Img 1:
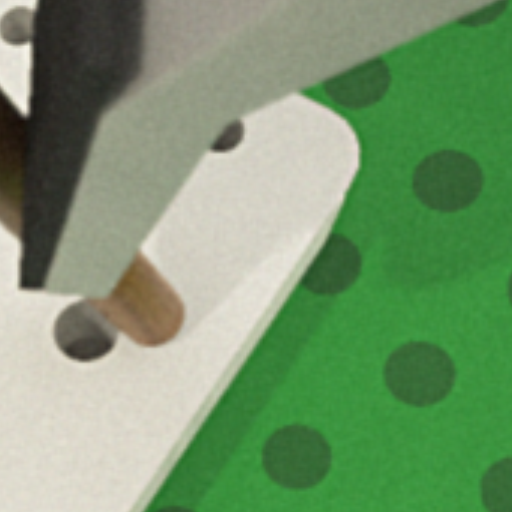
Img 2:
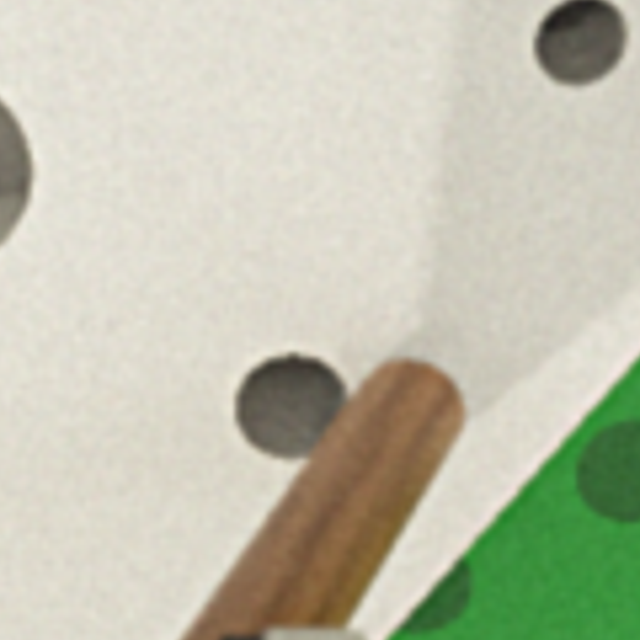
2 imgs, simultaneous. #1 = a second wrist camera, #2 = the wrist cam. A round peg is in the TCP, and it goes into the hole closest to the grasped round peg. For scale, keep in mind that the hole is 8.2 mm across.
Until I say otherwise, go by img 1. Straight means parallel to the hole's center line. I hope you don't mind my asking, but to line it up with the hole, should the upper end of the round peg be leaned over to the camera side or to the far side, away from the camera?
Far side

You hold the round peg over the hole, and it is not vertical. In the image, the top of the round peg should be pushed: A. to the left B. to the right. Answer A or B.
B

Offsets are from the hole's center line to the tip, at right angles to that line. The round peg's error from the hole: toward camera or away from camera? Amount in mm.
Away from camera, 0.9 mm.

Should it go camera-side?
Yes.

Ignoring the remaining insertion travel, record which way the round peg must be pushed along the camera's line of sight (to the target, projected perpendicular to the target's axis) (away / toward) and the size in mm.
Toward, 0.9 mm

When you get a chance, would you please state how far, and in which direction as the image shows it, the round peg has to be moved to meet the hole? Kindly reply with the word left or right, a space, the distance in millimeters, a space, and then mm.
left 8.2 mm
